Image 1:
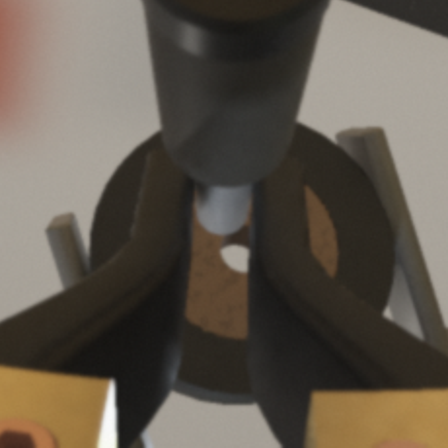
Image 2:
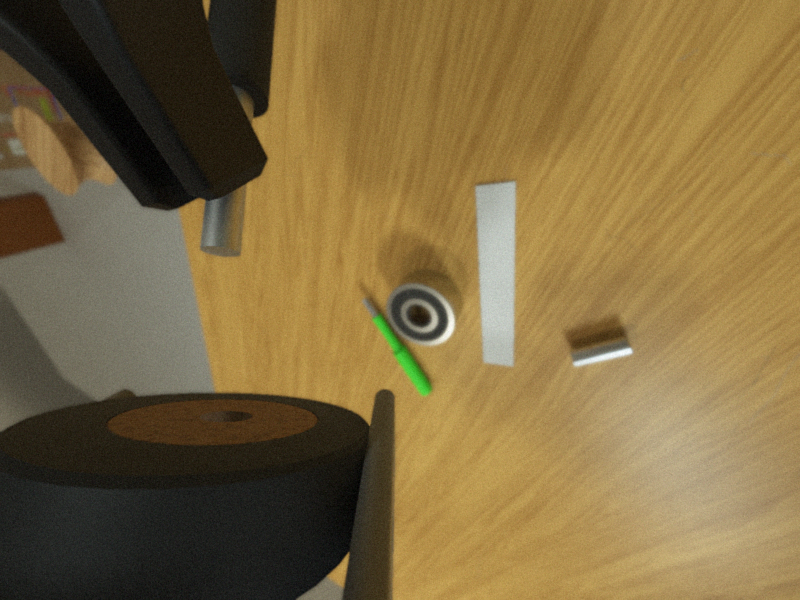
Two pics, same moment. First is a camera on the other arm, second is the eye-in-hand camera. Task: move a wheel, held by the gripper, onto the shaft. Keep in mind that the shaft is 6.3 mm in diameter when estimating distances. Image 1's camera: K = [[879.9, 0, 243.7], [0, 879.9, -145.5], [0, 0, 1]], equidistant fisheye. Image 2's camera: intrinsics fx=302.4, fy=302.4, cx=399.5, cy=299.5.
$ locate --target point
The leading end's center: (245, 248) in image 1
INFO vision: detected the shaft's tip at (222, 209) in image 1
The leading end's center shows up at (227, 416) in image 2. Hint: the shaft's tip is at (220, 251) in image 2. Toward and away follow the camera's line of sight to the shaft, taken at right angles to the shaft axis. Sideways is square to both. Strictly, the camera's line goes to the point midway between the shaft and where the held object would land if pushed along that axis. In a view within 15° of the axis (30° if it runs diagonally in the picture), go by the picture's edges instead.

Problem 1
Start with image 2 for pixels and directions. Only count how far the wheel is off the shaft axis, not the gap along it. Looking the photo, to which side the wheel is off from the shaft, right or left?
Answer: Right

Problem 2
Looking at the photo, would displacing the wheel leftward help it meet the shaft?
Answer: Yes

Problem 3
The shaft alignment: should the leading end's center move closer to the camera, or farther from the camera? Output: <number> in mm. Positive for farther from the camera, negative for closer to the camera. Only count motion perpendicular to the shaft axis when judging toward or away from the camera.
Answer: 2.4

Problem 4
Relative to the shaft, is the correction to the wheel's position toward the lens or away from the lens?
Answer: Away from the lens
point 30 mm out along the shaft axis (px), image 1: (219, 255)
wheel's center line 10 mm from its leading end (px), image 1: (237, 262)
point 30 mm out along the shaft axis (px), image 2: (203, 430)
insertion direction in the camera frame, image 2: [0.00, -0.99, 0.16]
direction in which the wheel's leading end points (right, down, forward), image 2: [0.10, -0.98, 0.16]
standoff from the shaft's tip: 27.7 mm
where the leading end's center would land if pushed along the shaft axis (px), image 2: (241, 251)
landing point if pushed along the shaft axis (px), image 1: (254, 204)

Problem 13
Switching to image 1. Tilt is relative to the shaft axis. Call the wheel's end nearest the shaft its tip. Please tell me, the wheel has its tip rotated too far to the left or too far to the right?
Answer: Too far to the right.

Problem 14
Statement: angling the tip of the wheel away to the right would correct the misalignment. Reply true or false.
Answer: false

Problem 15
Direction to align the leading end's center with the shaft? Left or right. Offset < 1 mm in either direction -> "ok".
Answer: left

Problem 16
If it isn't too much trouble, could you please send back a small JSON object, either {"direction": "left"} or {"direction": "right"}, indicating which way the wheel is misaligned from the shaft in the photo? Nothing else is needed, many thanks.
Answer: {"direction": "right"}
